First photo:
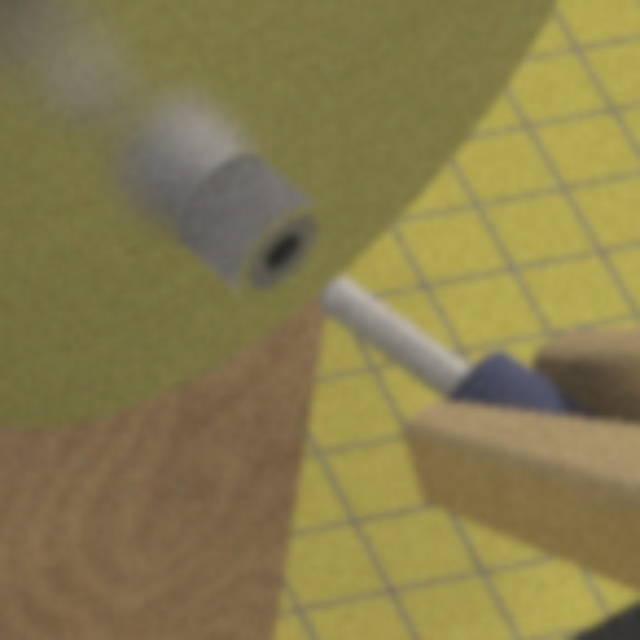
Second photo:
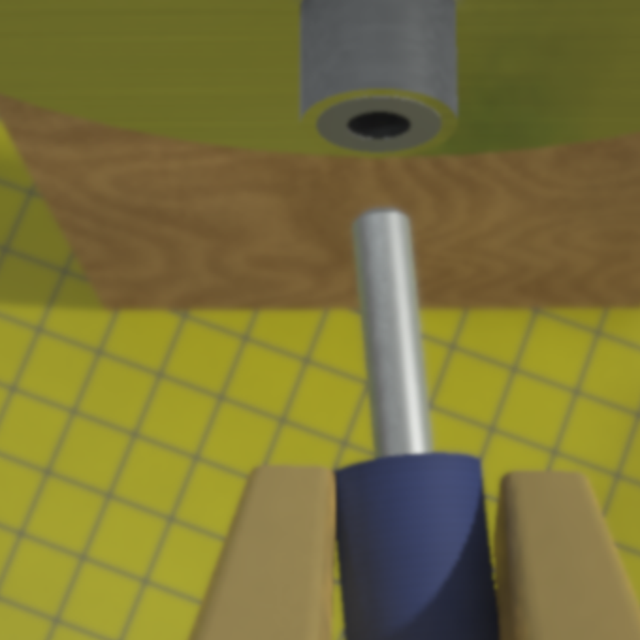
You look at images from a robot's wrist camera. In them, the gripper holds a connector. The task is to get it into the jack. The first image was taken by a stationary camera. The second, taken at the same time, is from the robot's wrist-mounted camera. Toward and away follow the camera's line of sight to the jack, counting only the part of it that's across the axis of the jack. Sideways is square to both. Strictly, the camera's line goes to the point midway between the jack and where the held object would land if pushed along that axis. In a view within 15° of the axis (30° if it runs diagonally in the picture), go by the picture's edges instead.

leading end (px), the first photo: [330, 292]
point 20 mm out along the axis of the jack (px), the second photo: [381, 402]
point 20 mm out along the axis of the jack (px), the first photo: [427, 373]
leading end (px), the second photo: [379, 215]
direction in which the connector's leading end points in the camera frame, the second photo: [-0.09, -0.98, 0.19]
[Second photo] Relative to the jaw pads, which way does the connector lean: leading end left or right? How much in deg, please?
7° left
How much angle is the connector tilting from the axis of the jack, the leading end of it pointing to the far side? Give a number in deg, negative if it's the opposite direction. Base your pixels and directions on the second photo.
0
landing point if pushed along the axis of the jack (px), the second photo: [378, 125]
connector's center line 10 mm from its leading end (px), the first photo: [409, 349]
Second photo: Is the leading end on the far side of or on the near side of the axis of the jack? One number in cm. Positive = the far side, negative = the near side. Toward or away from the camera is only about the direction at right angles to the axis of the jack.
0.0
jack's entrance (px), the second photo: [378, 125]
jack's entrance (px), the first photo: [282, 252]
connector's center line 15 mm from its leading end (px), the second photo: [401, 426]
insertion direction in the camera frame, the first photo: [-0.57, -0.57, 0.59]
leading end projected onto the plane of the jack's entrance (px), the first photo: [282, 252]
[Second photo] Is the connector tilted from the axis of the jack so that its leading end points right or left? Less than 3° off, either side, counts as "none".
left
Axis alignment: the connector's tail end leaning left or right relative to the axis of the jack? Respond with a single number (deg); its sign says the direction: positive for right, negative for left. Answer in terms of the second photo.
5
